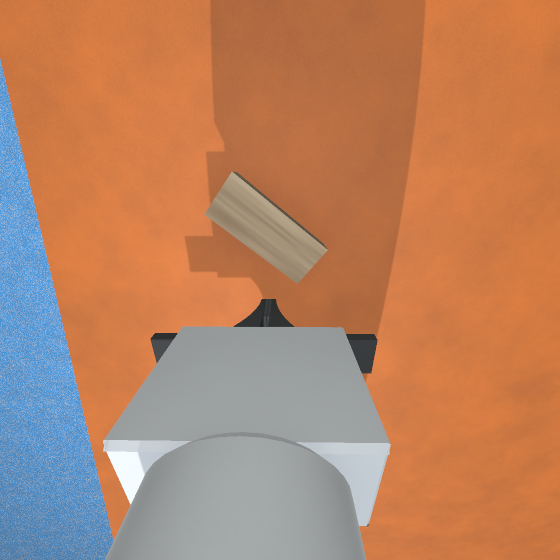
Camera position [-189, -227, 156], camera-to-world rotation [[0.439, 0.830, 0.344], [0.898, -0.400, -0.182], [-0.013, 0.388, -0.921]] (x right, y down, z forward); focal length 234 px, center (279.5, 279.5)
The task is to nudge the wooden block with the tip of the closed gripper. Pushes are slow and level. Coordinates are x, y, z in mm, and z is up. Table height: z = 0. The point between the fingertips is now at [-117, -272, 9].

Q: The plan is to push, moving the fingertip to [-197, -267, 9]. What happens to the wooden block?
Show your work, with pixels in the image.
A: The push goes from [269, 308] to [216, 199].
In the image, it goes mostly up.
The center of mass is at [268, 230].
The push's line passes left of the center of mass.
Pushing up, left of the center of mass, turns it clockwise.
Answer: It slides, and turns clockwise by about 20° (seen from above).

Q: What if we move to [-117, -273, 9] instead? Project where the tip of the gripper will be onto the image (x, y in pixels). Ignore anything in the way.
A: [267, 309]

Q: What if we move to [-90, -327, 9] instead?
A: [223, 361]

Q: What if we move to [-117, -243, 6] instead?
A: [306, 291]
